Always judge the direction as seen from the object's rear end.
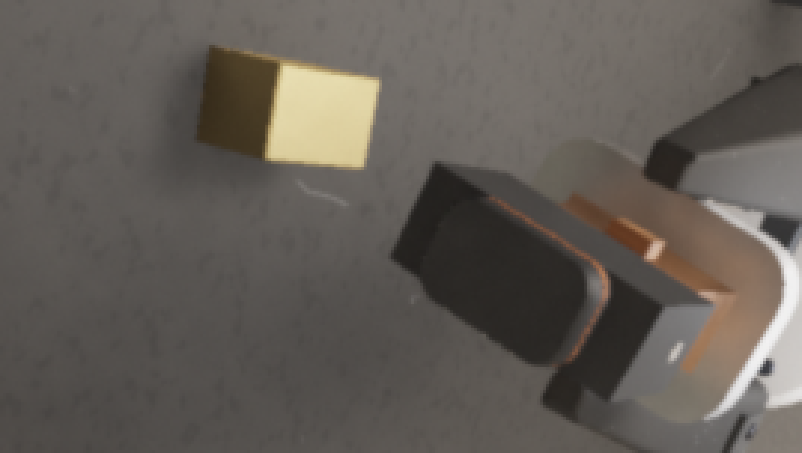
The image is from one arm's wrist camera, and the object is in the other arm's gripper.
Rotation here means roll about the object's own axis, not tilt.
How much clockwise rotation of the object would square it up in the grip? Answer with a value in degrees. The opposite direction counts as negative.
5.5

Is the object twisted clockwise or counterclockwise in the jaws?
counterclockwise
